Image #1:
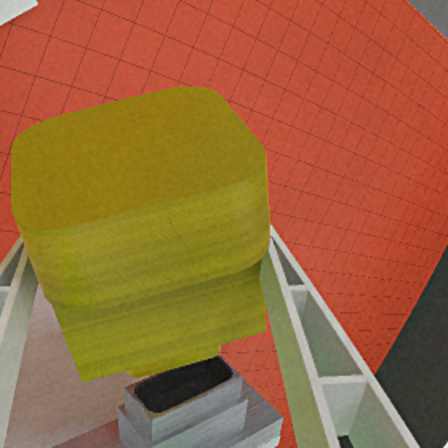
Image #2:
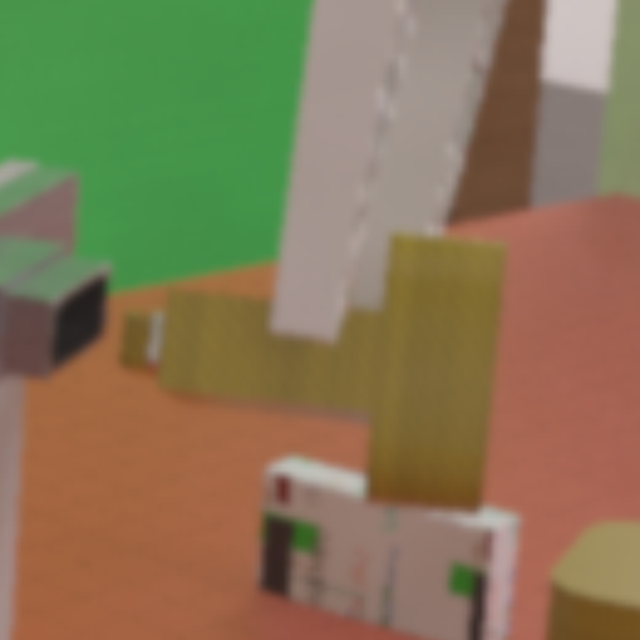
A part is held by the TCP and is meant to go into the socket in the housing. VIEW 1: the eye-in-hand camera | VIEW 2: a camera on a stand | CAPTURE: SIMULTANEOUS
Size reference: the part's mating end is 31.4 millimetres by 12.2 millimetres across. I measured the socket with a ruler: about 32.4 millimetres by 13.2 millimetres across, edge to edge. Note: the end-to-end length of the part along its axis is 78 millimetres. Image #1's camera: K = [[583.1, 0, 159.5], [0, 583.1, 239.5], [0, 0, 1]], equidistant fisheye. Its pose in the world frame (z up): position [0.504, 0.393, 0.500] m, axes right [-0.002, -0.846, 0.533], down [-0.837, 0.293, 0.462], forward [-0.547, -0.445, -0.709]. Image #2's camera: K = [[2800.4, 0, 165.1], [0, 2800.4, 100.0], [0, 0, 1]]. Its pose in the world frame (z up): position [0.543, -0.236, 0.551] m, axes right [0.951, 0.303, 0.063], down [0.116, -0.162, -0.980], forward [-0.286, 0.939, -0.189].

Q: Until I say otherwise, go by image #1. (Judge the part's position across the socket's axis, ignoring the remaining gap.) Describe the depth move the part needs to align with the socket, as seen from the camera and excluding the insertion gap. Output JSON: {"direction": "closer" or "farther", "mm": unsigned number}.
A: {"direction": "closer", "mm": 2.0}

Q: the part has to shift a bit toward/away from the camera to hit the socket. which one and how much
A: toward, 2.0 mm

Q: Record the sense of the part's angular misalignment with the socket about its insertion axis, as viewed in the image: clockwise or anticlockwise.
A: clockwise

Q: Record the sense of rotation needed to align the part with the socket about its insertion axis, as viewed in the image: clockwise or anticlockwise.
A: anticlockwise

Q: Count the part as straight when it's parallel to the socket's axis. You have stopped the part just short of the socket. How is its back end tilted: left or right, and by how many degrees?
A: Left, 9.1°

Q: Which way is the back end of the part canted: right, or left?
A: It's canted left.

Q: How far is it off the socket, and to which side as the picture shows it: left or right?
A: 4.4 mm to the left

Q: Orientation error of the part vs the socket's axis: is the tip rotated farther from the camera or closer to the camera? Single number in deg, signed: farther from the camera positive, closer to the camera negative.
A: 5.8

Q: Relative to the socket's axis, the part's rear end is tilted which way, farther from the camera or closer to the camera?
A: Closer

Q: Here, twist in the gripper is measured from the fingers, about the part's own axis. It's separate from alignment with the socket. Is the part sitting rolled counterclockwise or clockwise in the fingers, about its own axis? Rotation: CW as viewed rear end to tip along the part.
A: Counterclockwise
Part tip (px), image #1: (172, 354)
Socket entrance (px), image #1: (184, 381)
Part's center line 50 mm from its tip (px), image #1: (146, 234)
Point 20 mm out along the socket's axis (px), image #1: (186, 338)
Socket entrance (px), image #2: (80, 320)
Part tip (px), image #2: (129, 343)
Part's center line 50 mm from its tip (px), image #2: (362, 368)
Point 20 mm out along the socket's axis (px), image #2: (169, 333)
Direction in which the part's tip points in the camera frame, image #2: [-0.99, -0.10, 0.12]
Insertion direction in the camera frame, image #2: [-0.95, -0.12, 0.30]
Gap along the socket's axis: 10.5 mm
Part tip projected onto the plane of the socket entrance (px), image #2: (83, 336)
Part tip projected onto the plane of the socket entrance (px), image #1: (171, 376)

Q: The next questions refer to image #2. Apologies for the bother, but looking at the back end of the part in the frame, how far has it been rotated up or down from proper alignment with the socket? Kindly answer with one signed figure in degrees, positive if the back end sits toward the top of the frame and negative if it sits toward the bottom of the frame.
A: +2.5°
